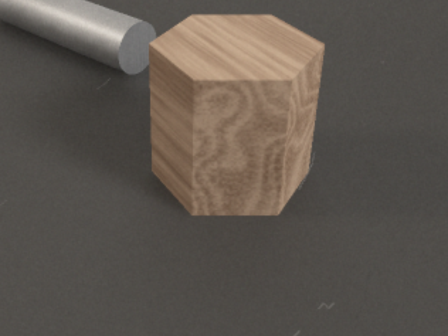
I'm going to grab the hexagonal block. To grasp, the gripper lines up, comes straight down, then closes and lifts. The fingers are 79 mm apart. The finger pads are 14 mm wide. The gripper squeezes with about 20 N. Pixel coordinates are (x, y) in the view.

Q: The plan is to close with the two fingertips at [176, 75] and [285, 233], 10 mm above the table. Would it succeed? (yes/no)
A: yes
